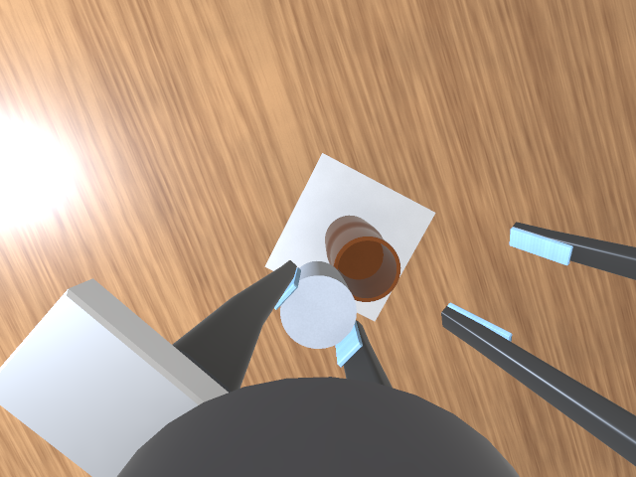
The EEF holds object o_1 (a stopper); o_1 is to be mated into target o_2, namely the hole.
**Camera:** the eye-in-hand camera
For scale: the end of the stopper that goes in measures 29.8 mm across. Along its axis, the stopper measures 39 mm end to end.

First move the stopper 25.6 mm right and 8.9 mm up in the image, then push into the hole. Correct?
Yes. It's already straight, so go ahead.
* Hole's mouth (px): (367, 269)
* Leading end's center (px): (317, 286)
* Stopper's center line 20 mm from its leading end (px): (317, 298)
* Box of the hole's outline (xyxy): [337, 240, 396, 298]
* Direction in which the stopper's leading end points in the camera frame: [-0.02, -0.15, 0.99]
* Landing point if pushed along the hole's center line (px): (317, 286)
